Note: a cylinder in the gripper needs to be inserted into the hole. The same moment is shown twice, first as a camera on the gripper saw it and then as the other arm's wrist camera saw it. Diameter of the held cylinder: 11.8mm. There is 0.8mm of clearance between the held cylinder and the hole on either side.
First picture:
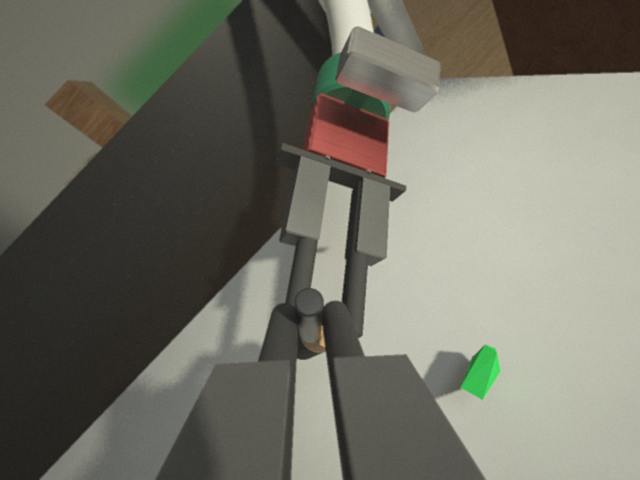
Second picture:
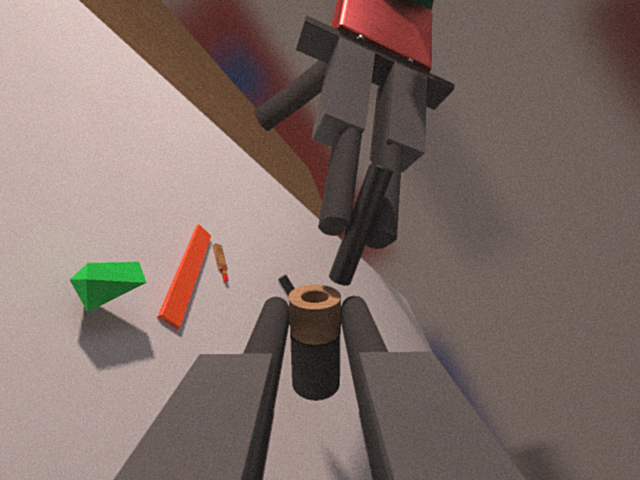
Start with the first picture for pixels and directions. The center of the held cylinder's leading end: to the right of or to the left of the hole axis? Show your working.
Tip at (310, 332), hole at (328, 325)
Gap along the axis ≈ 4.2 mm
Pushed straight in, it lands at (308, 333)
Its miss has a component of 20.8 px left
Scale that way ≈ 1.62 px/mm
Offset = 20.8 / 1.62 = 12.8 mm
Answer: left
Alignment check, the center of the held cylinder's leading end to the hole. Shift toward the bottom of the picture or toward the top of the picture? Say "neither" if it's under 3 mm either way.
up
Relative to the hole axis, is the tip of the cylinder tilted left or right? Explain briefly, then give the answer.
Tip at (310, 332)
50 mm back along its center line: (309, 307)
If it were straight, that would be at (348, 307)
The difference has a component of 37.2 px left
At about 2.2 px/mm, that's 37.2 / 2.2 = 16.9 mm
Its back end leans asin(16.9 / 50) = 20° that way, so its tip points right
Answer: right
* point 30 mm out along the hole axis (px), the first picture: (350, 311)
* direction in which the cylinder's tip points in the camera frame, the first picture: [0.00, 0.49, 0.87]
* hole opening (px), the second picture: (314, 295)
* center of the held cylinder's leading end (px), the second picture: (339, 281)
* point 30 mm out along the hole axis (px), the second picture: (314, 235)
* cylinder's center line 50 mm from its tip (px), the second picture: (375, 185)
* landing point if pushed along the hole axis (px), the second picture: (339, 288)
